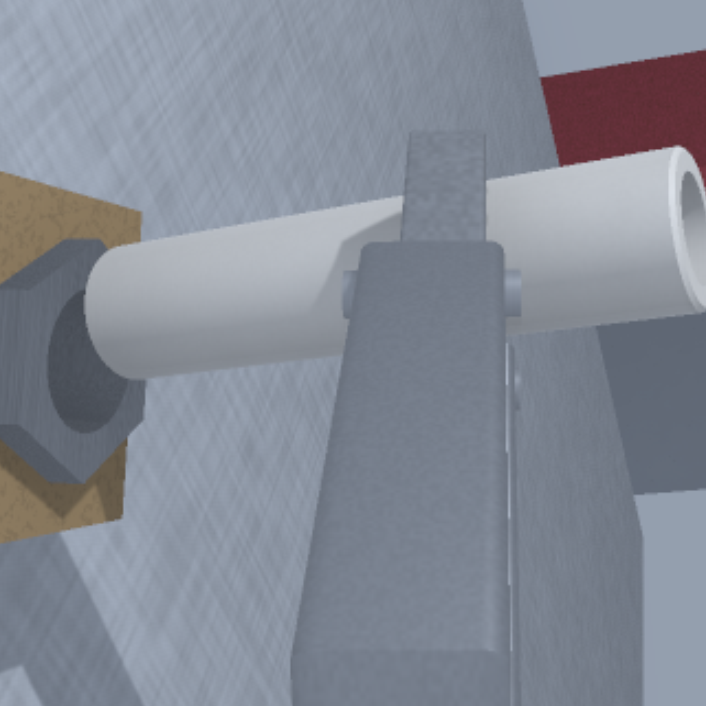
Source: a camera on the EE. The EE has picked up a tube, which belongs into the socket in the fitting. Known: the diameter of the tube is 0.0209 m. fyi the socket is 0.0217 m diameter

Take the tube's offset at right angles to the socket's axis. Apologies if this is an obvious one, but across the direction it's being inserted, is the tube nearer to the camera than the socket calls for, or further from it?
further
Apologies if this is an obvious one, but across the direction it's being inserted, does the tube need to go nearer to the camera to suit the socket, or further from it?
nearer
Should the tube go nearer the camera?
Yes
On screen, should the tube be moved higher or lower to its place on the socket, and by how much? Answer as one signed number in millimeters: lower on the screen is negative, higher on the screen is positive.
-7.4 mm
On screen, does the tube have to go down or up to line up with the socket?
Down
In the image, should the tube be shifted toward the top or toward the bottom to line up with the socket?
Toward the bottom
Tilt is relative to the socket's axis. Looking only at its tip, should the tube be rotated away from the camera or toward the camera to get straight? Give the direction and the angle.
Toward the camera, 10°
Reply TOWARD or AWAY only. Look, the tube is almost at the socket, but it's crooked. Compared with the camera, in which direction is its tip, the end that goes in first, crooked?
AWAY
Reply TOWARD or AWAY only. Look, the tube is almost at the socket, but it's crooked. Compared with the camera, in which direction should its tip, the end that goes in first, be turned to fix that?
TOWARD
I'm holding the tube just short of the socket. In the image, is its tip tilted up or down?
Down
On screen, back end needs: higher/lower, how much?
Lower, 8°
